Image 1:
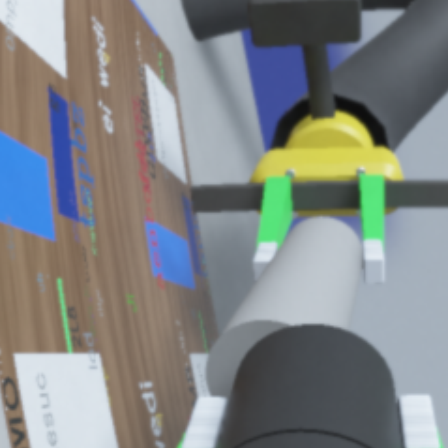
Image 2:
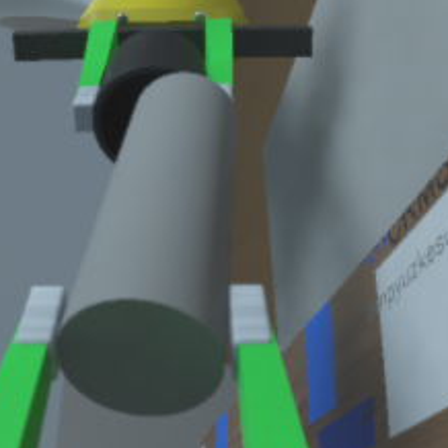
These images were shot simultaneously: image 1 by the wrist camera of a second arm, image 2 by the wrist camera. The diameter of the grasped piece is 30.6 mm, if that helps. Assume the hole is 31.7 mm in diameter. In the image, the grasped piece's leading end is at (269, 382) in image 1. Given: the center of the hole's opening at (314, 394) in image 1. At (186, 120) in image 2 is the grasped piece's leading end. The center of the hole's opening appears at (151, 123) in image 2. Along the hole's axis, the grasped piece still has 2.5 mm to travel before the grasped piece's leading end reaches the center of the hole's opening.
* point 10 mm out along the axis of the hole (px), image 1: (316, 370)
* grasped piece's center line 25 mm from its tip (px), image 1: (288, 337)
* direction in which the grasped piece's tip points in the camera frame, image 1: [-0.09, 0.34, -0.94]
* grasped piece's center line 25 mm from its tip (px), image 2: (178, 161)
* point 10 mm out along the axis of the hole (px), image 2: (150, 135)
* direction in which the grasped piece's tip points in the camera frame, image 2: [0.09, -0.49, 0.86]
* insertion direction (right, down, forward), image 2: [0.01, -0.41, 0.91]
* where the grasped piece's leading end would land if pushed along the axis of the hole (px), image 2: (186, 117)
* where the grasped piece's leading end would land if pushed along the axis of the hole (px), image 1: (268, 388)

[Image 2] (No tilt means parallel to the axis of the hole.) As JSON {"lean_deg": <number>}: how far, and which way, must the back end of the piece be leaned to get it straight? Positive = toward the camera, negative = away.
{"lean_deg": 5.6}

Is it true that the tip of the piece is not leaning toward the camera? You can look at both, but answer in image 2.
No

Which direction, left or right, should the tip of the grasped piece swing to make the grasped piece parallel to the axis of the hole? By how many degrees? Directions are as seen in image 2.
4.7° left

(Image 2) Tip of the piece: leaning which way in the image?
Right

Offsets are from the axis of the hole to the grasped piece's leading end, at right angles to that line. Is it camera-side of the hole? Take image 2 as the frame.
Yes.

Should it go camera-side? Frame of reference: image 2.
No.

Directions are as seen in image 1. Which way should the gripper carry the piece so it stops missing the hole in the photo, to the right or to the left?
It should carry it to the right.

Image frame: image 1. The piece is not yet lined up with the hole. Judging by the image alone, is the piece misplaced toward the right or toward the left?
Toward the left

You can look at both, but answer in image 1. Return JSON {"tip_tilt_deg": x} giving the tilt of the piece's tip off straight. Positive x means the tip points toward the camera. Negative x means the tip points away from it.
{"tip_tilt_deg": 4.3}

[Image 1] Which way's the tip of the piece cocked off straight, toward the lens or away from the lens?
Toward
